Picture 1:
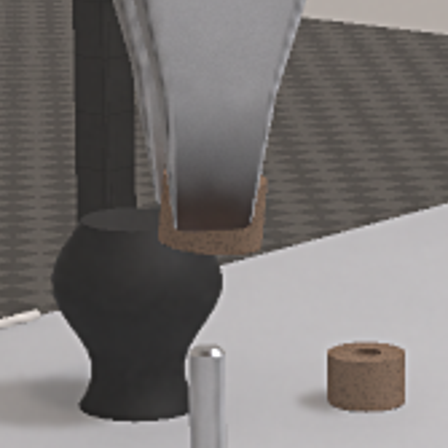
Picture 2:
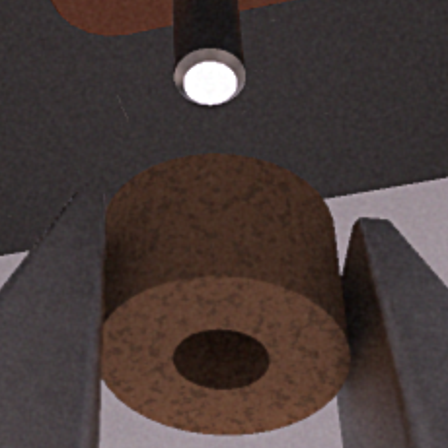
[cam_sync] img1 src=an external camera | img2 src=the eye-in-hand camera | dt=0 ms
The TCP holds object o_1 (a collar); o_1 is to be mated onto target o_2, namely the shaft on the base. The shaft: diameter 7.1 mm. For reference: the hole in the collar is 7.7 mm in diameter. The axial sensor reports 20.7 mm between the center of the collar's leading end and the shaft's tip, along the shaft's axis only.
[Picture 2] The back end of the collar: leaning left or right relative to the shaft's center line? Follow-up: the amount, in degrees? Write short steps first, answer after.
Leading end at (217, 233)
10 mm back along its center line: (220, 326)
If it were straight, that would be at (222, 318)
The difference has a component of 2.8 px left
At about 12.41 px/mm, that's 2.8 / 12.41 = 0.2 mm
Its back end leans asin(0.2 / 10) = 1° that way, so its leading end points right
So: left, 1°
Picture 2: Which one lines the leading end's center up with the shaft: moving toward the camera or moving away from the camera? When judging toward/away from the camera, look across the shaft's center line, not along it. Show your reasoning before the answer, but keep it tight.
Picture 2: leading end at (217, 233), shaft at (210, 83)
Picture 1: leading end at (209, 243), shaft at (207, 347)
Let g be the gap along the axis, d the offset away from picture 2's camera, and s the offset to the right in picture 2
s ≈ -0.2 mm
In picture 2 it looks 13.1 mm out along the axis: 0.6 g + 0.8 d = 13.1
In picture 1 it looks 20.0 mm out along the axis: 0.97 g + 0.08 d + 0.24 s = 20.0
Solving: g = 20.6 mm, d = 0.9 mm
So: toward
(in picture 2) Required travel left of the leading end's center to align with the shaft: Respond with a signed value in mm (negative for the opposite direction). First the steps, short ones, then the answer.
Leading end at (217, 233), shaft at (210, 83)
Gap along the axis ≈ 20.7 mm
Pushed straight on, it lands at (208, 89)
Its miss has a component of 2.1 px left
Scale that way ≈ 10.12 px/mm
Offset = 2.1 / 10.12 = 0.2 mm
So: -0.2
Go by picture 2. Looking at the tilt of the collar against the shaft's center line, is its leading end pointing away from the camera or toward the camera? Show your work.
If it were straight, the collar would be seen about 43° from end-on
It's seen about 48° from end-on
Its back end leans 48 - 43 = 5° away from the camera, so its leading end points toward the camera
So: toward
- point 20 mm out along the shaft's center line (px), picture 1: (205, 247)
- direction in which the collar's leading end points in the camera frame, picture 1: [-0.08, 0.98, 0.15]
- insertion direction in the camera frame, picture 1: [0.01, 0.99, 0.16]
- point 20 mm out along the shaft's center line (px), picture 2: (218, 220)
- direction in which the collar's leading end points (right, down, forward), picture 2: [0.10, -0.58, 0.81]
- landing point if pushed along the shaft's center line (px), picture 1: (210, 347)
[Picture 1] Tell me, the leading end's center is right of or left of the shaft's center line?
right
